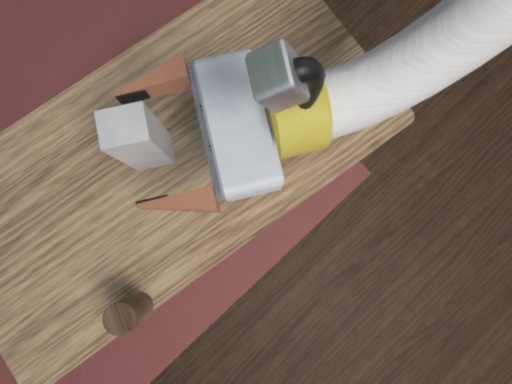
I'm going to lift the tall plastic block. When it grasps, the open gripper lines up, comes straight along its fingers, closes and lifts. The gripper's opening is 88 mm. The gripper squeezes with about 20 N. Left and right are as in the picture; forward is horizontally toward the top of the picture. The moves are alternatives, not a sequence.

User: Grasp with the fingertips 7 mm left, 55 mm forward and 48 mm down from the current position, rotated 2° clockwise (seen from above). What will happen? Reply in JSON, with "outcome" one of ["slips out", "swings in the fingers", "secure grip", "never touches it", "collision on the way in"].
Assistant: {"outcome": "collision on the way in"}

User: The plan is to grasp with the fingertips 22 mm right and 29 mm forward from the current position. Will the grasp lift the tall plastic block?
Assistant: No

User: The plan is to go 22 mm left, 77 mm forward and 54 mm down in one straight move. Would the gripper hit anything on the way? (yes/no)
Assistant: yes

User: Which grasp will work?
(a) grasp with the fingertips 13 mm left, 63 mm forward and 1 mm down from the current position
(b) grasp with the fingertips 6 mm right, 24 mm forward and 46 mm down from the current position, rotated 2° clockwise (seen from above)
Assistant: (b)

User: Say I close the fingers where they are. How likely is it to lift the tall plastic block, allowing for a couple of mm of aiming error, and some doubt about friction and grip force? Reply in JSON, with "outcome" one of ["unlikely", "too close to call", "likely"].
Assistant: {"outcome": "likely"}

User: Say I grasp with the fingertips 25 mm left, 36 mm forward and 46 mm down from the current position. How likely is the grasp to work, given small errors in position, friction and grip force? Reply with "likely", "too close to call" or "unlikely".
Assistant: likely
